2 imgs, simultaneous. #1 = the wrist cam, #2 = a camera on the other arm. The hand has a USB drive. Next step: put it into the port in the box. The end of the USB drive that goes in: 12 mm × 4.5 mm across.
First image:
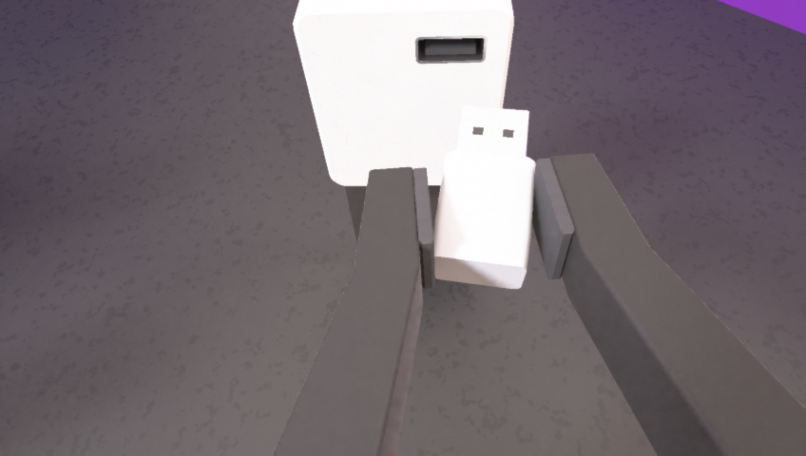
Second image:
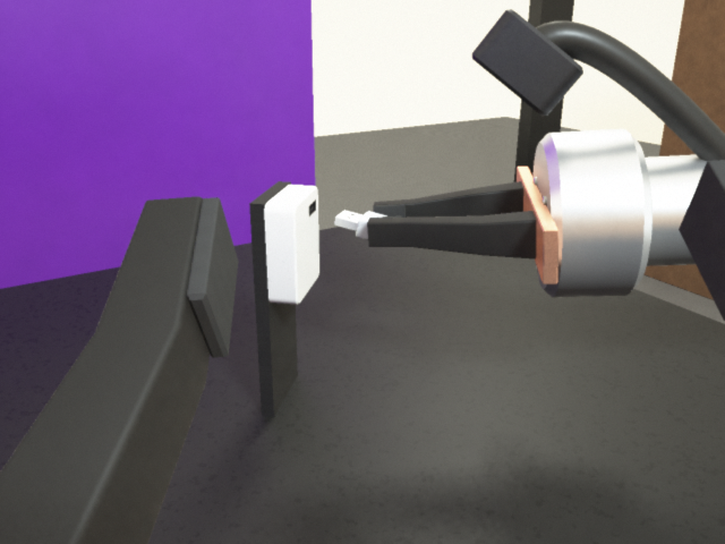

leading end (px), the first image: (494, 115)
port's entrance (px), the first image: (450, 49)
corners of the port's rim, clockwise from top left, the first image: (417, 39), (484, 37), (482, 60), (418, 61)
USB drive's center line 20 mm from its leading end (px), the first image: (484, 208)
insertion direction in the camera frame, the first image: [0.04, -0.80, 0.59]
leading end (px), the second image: (339, 217)
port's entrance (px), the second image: (312, 208)
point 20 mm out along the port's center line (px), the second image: (353, 210)
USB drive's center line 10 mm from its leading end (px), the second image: (358, 222)
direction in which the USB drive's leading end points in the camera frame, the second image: [-0.93, -0.27, 0.26]
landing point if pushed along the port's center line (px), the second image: (317, 216)
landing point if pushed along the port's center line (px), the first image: (490, 77)

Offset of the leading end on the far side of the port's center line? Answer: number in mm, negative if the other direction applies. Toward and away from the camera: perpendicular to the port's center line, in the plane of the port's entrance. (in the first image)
7

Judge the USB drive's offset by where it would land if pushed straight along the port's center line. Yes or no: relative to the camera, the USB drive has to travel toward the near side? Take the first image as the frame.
Yes

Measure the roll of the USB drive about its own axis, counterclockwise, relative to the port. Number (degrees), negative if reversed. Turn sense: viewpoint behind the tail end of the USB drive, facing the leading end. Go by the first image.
1

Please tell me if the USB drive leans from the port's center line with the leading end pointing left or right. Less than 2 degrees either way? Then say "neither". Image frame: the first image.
right

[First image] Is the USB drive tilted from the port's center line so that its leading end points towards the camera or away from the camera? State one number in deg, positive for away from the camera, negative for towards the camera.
-8

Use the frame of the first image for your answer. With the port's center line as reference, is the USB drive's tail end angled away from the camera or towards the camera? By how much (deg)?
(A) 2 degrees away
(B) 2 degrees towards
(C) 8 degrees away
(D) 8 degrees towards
C

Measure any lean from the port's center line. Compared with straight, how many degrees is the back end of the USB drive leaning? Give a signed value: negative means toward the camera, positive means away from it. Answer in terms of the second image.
-5°

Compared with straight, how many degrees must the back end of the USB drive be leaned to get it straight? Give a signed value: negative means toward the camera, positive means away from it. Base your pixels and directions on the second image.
+5°

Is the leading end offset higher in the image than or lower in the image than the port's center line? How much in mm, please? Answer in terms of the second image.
4 mm lower

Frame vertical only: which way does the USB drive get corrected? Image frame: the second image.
Toward the top

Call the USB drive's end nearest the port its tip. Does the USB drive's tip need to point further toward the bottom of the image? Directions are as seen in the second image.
Yes
